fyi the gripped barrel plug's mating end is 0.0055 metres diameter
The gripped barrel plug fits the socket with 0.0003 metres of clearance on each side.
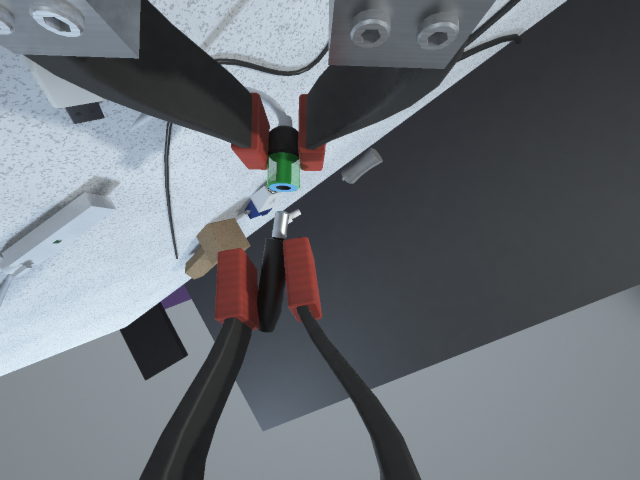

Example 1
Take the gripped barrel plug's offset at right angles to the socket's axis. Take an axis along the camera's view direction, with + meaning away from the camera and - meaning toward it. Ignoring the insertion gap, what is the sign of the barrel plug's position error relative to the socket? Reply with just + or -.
-
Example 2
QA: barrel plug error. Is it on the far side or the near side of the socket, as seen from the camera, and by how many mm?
Near side, 4 mm
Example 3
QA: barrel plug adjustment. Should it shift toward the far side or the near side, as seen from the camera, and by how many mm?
Far side, 4 mm
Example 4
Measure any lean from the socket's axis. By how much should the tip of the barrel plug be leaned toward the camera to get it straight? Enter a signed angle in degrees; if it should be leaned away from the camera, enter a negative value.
-9°
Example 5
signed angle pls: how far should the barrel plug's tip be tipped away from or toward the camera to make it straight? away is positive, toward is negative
+9°
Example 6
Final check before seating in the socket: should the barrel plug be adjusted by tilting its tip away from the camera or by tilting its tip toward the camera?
It should be adjusted by tilting its tip 9° away from the camera.
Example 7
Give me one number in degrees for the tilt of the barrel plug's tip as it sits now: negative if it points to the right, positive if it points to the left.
-6°
